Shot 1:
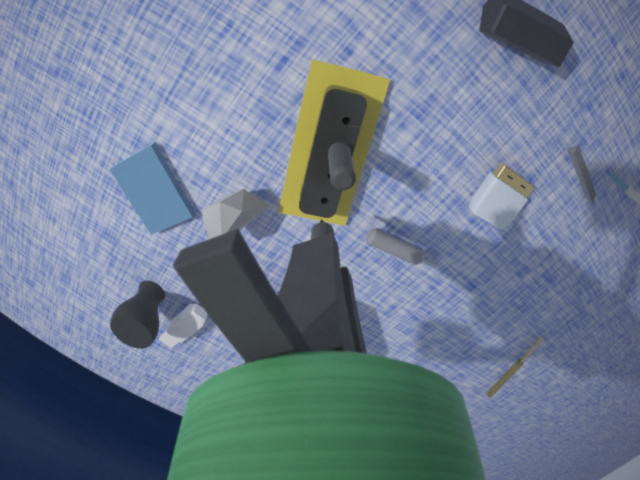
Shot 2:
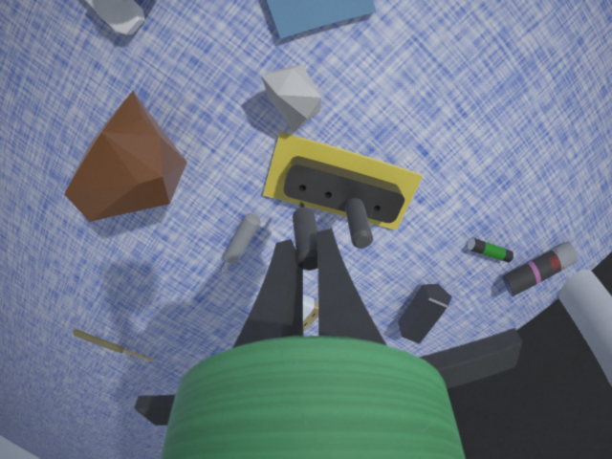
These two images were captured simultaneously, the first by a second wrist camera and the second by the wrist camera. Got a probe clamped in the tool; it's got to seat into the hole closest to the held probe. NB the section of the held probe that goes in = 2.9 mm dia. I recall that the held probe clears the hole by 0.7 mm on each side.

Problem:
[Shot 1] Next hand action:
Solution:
Tilt the probe's back end 5° farther from the camera, pivoting on its tip. Shift the probe 1.7 mm right and 0.7 mm closer to the camera. Then slide it straight in.
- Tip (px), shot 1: (321, 219)
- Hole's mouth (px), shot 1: (324, 200)
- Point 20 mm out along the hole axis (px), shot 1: (325, 218)
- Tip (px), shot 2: (301, 201)
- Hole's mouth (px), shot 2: (302, 188)
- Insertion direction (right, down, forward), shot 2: [0.00, -0.55, 0.84]
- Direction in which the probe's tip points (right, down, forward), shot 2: [-0.09, -0.56, 0.82]
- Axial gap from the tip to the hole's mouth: 20.1 mm
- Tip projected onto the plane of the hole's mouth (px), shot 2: (301, 185)
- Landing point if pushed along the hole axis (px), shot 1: (321, 201)
